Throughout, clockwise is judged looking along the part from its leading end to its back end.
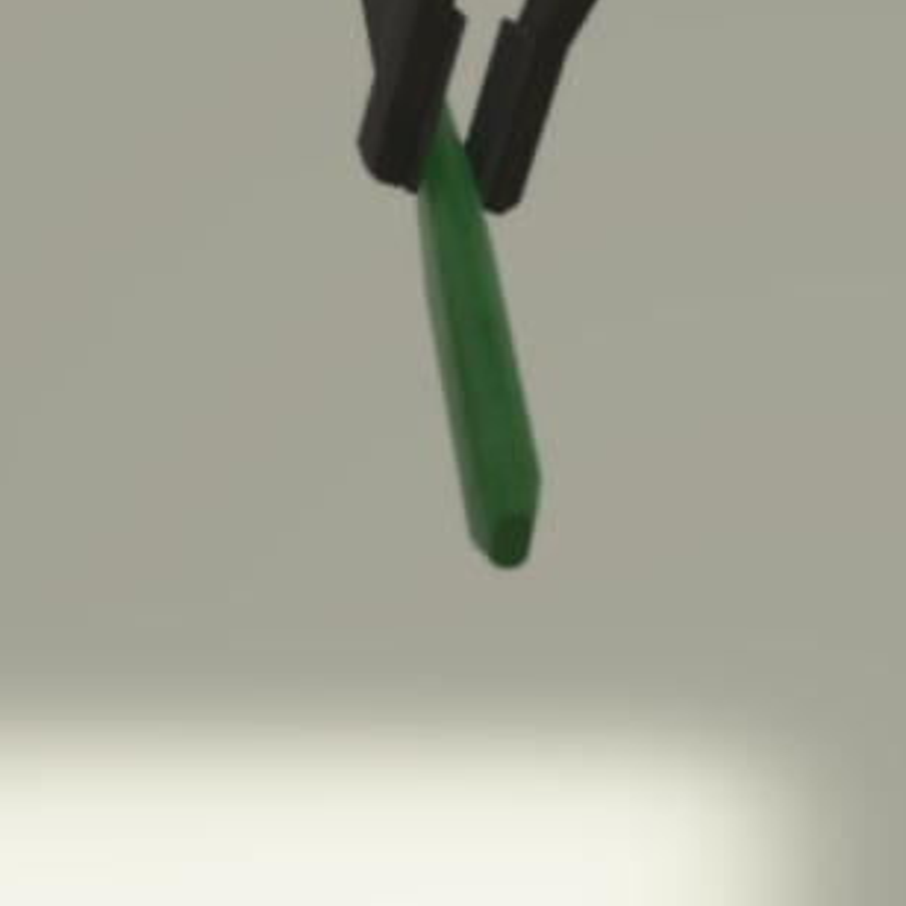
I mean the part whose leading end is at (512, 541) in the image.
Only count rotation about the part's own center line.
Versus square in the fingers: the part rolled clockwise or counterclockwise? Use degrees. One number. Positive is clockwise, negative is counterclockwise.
-16

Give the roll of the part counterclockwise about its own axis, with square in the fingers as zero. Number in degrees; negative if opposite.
16
